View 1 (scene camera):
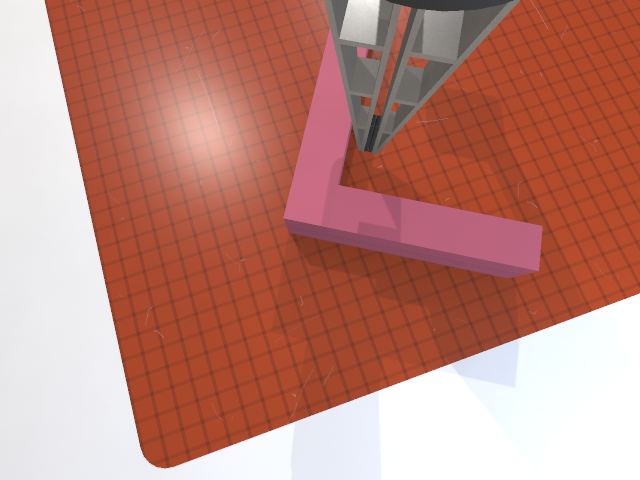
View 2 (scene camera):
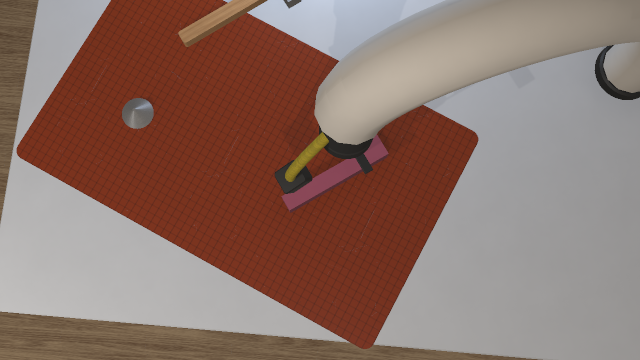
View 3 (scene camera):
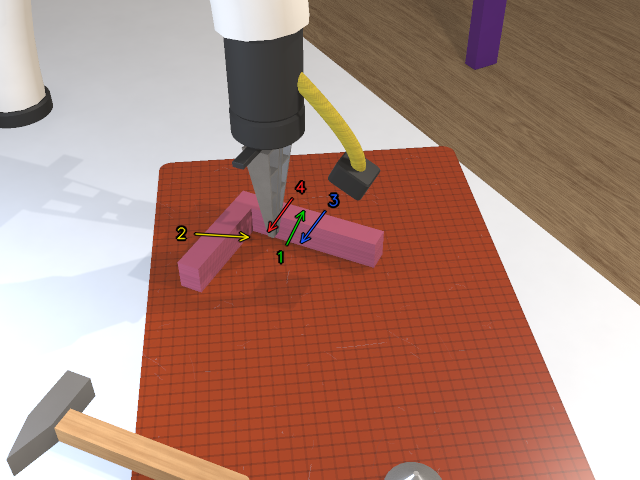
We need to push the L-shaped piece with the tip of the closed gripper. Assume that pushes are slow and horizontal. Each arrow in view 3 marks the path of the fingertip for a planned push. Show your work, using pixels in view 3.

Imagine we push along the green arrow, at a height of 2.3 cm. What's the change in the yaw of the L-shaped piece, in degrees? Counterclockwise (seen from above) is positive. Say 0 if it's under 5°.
Center of mass: (272, 234)
Path: (286, 244) to (303, 211)
Looking along the push, its line passes 2.2 cm right of the center of mass.
Pushing on the right turns it counterclockwise.
Answer: 14
